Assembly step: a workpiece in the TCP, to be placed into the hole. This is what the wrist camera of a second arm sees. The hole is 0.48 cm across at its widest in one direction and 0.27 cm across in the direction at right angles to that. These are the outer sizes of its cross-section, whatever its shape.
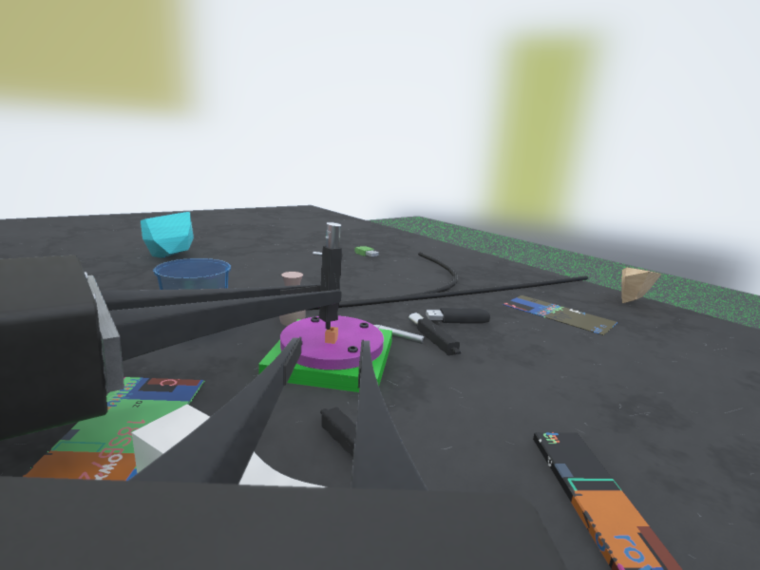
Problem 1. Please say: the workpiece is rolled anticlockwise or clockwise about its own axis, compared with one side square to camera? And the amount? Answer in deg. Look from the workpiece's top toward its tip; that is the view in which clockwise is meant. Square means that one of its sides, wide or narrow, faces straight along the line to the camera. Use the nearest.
Hard to tell from this view: probably between 16 degrees clockwise and 53 degrees anticlockwise. A closer look or another angle would help.

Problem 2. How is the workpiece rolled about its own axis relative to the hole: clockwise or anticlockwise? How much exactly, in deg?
Hard to tell from this view: somewhere between 2 degrees anticlockwise and 71 degrees anticlockwise. I'd look again from closer, or from another side.

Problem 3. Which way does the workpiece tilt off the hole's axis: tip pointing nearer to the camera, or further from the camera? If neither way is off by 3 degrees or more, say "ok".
ok

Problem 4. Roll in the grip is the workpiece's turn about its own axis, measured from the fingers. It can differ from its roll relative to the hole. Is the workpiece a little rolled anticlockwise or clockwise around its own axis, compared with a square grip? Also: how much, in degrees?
Unclear from this view: probably between 43 degrees clockwise and 26 degrees anticlockwise. A closer look or another angle would help.

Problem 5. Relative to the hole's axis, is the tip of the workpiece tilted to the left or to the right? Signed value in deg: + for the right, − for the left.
-2

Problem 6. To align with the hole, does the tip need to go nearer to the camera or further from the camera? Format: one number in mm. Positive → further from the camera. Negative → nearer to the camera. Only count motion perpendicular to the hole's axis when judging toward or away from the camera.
-1
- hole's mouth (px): (331, 329)
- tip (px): (327, 328)
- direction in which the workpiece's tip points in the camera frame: [-0.09, 0.95, 0.29]

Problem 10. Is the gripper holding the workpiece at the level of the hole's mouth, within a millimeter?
yes
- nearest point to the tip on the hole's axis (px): (331, 329)
